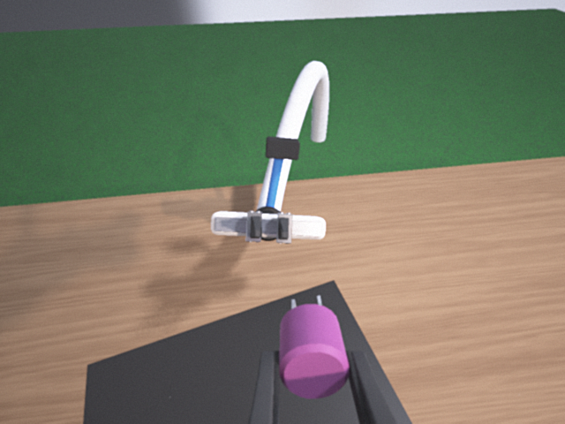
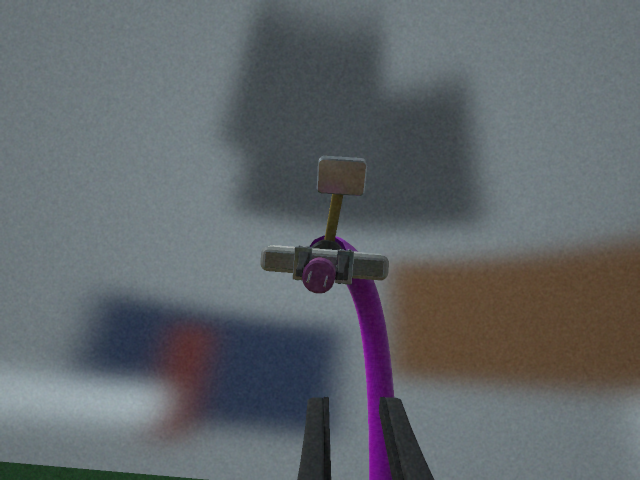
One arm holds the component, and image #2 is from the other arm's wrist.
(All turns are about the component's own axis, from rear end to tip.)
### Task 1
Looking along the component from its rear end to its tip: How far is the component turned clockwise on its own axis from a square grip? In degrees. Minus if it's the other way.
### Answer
-10.4
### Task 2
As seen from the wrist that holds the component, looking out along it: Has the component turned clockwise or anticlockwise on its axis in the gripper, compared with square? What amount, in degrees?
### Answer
anticlockwise, 10.4 deg
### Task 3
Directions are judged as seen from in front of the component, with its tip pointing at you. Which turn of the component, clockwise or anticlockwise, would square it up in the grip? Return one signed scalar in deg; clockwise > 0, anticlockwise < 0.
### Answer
-10.4
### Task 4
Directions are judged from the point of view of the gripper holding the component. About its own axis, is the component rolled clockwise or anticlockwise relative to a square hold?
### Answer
anticlockwise
